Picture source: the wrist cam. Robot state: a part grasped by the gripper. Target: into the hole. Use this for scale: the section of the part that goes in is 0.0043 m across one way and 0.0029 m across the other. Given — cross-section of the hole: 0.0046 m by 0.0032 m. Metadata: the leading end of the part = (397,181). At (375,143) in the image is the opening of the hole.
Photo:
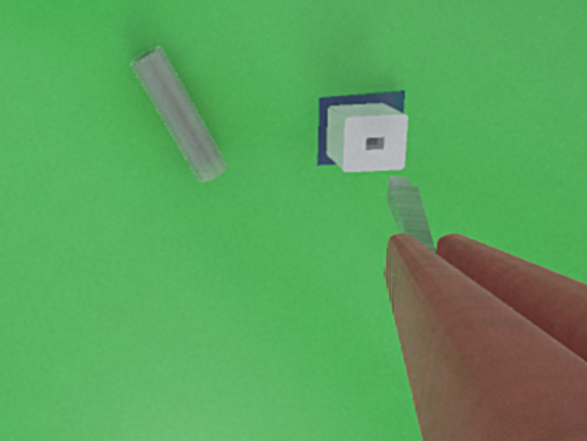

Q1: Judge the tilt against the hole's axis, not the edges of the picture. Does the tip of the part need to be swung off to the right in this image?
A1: No.
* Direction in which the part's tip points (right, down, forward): [0.15, -0.52, 0.84]
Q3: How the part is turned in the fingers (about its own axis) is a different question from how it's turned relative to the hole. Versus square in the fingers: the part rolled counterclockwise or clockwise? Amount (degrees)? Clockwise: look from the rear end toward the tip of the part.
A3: Counterclockwise, 1°
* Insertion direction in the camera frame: [-0.01, -0.30, 0.95]
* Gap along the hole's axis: 7 mm
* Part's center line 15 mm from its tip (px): (409,216)
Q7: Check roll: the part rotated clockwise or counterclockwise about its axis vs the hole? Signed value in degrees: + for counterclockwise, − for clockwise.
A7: -3
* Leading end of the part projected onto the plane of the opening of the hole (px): (387,173)
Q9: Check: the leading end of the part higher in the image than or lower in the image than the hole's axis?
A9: Lower
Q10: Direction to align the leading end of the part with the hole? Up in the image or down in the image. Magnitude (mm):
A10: Up, 8 mm
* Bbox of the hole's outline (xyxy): [365, 136, 384, 150]
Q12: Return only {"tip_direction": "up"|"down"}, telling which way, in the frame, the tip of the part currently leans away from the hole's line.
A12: {"tip_direction": "up"}
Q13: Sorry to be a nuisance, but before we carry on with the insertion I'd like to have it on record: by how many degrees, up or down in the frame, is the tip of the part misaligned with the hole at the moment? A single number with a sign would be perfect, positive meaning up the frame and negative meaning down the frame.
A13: +14°
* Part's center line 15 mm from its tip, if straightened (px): (423,201)
